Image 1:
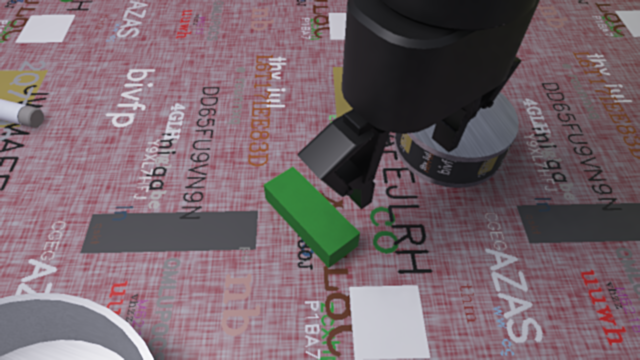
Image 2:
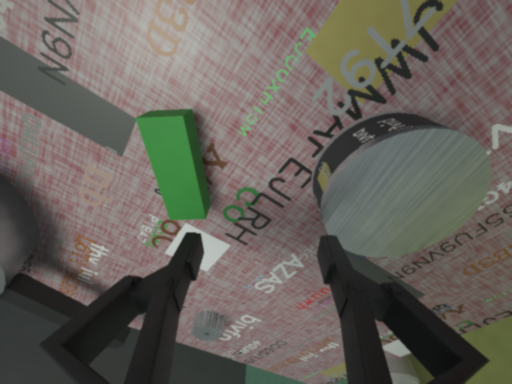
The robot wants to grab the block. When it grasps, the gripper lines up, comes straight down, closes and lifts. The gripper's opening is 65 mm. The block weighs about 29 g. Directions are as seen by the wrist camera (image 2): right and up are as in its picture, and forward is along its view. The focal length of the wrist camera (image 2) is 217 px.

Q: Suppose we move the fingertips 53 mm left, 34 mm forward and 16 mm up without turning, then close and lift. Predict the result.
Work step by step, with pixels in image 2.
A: Open fingertips: (141, 209) and (230, 211)
Their height above the table: 11 mm
Way in: clear.
The fingers overlap it by 7 mm from their tips.
Width at the pads: 25 mm
Once gripped, the pads press on it head-on.
Weight: about 29 g
Center of mass: (180, 169), 31 mm horizontally from the middle of where it's gripped
The pads can hold that.
Answer: It's held firmly, and lifts cleanly.

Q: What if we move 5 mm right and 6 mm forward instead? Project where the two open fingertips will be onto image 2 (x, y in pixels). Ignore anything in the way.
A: (214, 240) and (324, 242)

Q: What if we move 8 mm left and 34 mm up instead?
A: (188, 182) and (303, 184)

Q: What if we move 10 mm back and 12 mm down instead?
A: (198, 269) and (324, 273)

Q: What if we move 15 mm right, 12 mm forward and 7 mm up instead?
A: (232, 227) and (337, 229)

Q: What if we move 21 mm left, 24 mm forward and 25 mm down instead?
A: (180, 271) and (276, 274)

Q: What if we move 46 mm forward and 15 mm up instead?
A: (217, 210) and (301, 211)

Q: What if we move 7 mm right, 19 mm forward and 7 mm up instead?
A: (221, 224) and (320, 227)
